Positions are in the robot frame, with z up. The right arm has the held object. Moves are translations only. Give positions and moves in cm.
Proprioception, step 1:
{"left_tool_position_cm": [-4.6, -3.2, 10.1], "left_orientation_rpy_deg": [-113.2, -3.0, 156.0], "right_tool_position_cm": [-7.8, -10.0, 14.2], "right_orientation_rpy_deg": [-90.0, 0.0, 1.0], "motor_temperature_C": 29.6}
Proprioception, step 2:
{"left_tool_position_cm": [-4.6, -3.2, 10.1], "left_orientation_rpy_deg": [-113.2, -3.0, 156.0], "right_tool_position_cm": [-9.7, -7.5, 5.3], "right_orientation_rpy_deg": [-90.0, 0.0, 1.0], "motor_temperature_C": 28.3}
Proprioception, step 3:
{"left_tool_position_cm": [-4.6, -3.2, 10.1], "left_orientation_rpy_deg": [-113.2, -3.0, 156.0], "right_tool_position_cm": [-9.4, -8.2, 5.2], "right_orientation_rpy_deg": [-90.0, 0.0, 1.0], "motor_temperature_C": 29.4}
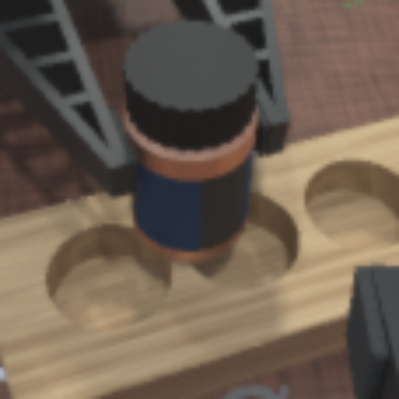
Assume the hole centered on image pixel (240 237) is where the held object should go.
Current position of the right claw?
[-9.4, -8.2, 5.2]
